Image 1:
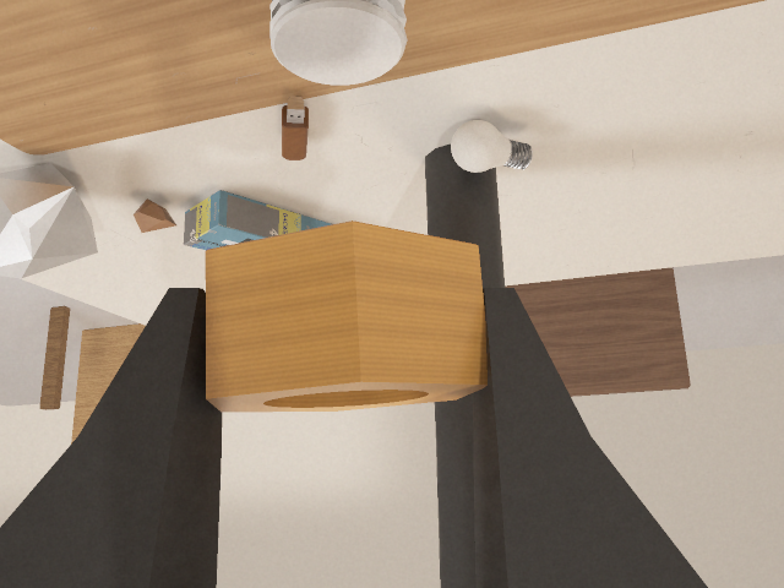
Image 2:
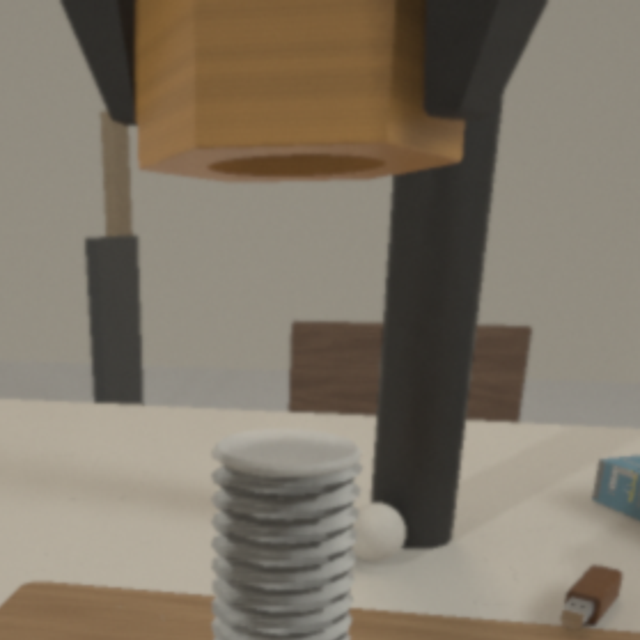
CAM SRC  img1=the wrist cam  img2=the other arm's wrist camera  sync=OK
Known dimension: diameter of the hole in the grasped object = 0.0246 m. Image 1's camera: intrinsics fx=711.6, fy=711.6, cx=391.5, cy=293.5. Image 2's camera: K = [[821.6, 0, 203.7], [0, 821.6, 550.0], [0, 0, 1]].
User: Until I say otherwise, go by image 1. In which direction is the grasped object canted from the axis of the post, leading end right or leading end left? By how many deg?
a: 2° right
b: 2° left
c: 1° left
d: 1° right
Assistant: b
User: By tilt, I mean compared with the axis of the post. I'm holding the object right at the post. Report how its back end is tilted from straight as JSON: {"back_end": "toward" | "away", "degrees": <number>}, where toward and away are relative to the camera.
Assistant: {"back_end": "away", "degrees": 3}
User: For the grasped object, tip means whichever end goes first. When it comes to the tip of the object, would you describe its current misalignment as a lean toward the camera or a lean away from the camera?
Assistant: Toward
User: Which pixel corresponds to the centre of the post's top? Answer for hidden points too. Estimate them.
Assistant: [338, 49]
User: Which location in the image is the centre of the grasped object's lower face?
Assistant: [340, 267]
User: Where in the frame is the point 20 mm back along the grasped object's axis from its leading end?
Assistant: [346, 396]
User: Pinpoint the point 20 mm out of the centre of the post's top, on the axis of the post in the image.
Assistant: [339, 154]
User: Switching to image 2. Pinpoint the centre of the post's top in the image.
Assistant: [286, 445]
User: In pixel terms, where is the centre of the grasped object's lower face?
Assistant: [295, 166]
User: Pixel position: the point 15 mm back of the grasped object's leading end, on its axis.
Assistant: [298, 42]
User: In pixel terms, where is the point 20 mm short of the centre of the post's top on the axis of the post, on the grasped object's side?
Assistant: [291, 313]
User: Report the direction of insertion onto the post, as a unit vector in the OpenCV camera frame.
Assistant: [0.01, 0.93, 0.38]
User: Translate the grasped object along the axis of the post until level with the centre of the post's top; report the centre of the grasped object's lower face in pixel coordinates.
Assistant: [286, 445]
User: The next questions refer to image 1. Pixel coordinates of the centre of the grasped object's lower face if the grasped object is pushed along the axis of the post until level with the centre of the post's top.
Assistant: [338, 49]
